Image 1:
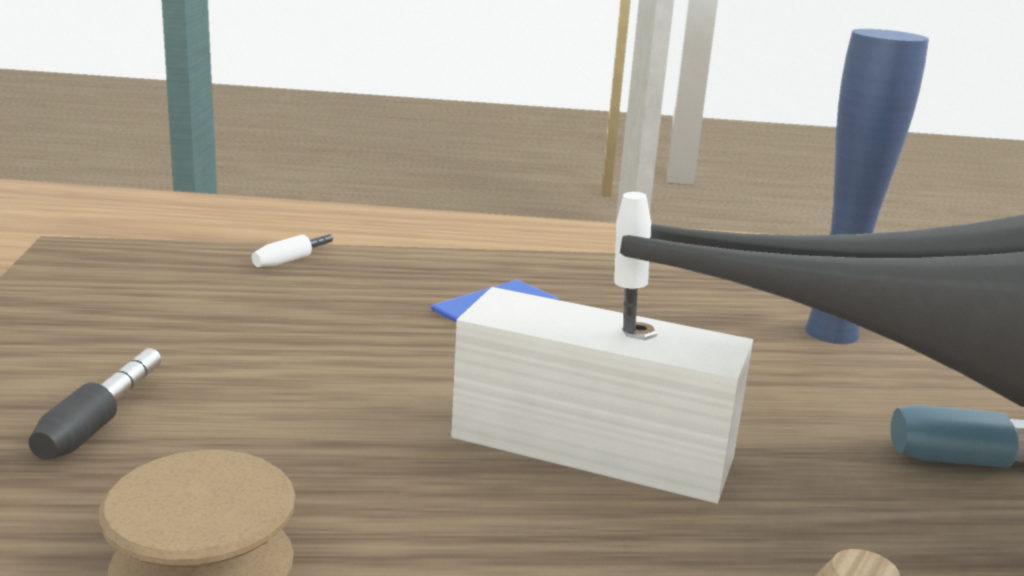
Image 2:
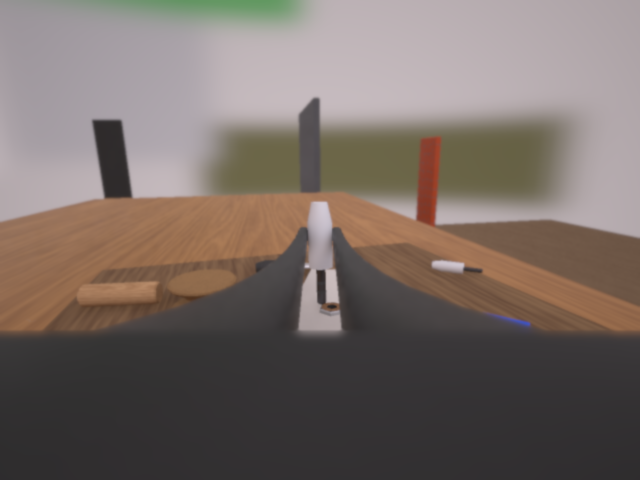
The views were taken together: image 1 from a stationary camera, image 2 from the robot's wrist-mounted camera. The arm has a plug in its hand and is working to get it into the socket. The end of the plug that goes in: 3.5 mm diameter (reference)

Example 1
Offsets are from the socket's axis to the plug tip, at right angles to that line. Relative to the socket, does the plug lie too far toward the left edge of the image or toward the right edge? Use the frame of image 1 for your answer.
It lies too far toward the left edge.

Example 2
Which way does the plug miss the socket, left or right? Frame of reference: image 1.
left

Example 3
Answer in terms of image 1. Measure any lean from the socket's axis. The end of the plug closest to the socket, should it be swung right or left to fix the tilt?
It should be swung left.

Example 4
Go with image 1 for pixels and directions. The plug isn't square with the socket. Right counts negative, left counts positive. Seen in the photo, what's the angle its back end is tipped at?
3.8°

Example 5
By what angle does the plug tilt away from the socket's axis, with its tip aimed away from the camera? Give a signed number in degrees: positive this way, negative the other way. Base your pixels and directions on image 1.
0.7

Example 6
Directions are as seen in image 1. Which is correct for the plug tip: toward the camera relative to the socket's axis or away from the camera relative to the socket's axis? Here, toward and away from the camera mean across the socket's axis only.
toward

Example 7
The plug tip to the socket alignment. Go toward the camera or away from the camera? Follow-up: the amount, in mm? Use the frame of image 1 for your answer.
away, 3.5 mm
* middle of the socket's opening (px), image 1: (640, 327)
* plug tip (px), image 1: (629, 331)
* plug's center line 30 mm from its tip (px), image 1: (633, 223)
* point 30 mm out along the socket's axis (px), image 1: (652, 221)
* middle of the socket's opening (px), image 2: (331, 306)
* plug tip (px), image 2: (321, 303)
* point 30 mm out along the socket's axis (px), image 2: (331, 226)
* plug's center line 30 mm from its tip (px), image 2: (319, 223)
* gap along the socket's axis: 0.2 mm
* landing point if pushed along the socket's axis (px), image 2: (321, 303)
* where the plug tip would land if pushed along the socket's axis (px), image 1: (629, 331)
